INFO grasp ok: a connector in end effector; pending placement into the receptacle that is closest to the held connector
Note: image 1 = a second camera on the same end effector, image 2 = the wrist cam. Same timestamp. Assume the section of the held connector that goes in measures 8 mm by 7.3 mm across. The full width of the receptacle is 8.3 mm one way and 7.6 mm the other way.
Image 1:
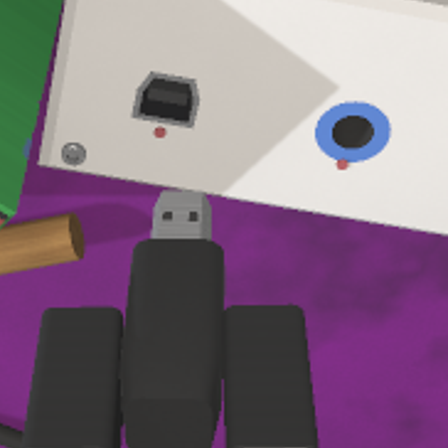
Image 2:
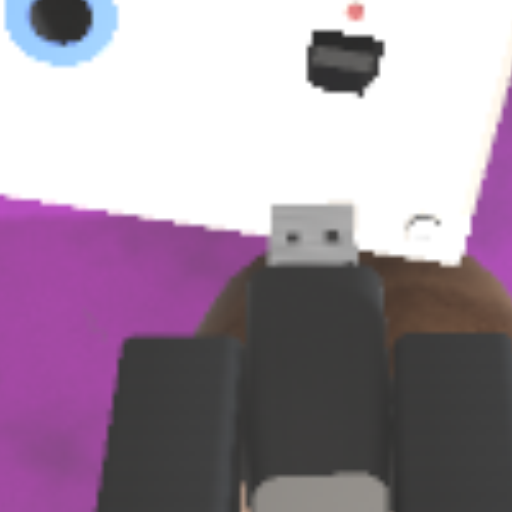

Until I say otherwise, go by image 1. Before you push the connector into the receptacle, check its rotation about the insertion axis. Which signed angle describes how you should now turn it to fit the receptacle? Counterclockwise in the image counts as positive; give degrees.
-12.3°
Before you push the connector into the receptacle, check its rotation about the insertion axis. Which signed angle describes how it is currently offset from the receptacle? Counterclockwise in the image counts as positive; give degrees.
+12.3°
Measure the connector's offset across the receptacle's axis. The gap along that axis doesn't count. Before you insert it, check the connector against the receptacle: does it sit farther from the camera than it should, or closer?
Closer
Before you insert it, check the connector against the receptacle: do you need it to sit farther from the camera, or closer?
Farther
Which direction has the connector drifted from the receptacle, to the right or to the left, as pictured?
It has drifted to the right.
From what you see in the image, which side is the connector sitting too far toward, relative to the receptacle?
The right
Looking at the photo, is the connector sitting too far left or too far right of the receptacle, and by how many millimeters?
Too far right, 3.3 mm
